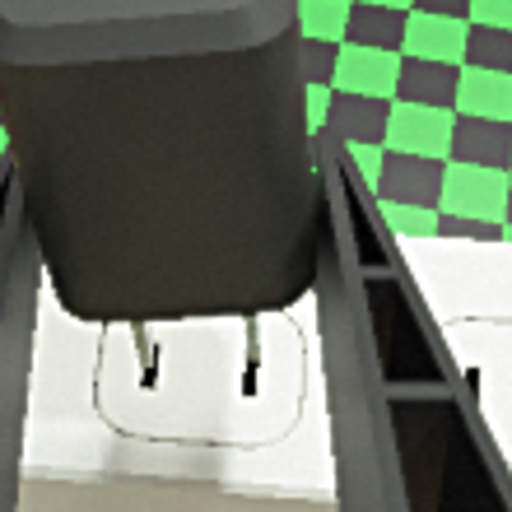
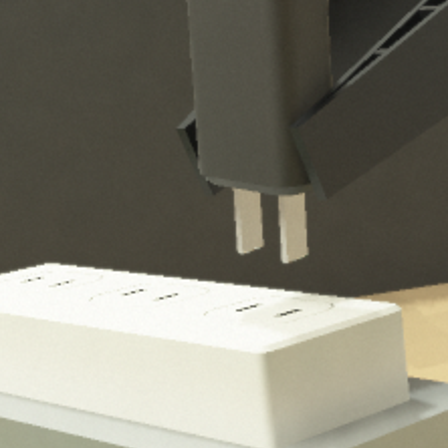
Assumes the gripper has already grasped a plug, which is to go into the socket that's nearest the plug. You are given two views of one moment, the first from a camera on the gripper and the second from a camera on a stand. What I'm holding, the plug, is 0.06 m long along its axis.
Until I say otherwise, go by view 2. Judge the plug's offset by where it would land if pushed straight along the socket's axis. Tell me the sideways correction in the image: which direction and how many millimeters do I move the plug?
Left, 2.0 mm
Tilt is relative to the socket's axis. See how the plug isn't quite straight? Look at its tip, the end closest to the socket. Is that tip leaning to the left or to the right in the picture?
Left
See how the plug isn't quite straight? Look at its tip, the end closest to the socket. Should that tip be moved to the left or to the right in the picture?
Right
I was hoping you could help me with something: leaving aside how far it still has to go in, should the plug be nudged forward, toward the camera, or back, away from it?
forward
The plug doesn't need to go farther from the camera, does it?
No, it doesn't.
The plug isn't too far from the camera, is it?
Yes, it is.
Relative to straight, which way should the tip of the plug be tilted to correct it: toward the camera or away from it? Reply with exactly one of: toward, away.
toward
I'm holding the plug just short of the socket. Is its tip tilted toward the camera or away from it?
Away from the camera.
